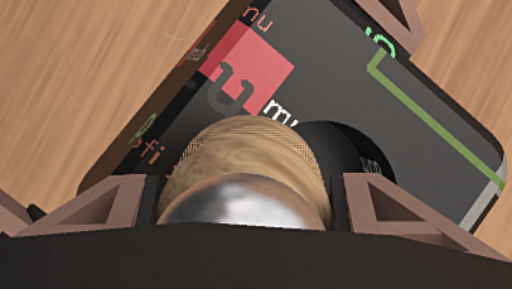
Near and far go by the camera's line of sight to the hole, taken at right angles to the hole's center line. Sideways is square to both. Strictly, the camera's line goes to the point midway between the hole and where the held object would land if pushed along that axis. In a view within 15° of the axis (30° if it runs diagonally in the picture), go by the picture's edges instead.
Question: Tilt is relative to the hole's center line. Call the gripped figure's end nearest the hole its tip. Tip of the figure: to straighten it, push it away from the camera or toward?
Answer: Toward

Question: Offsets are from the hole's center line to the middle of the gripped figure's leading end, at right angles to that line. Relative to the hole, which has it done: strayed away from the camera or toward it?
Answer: toward

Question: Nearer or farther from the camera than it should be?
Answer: nearer

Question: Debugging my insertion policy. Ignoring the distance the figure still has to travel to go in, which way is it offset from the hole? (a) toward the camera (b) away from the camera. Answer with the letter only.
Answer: a

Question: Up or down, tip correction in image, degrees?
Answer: Down 9°
